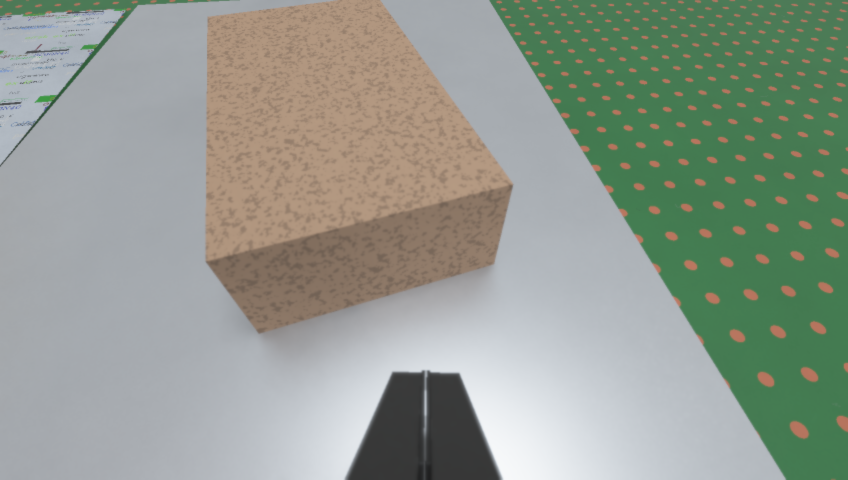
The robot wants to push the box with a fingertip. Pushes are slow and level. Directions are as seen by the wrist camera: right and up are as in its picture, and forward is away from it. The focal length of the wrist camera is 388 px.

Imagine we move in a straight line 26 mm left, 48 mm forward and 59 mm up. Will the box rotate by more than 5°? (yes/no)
no
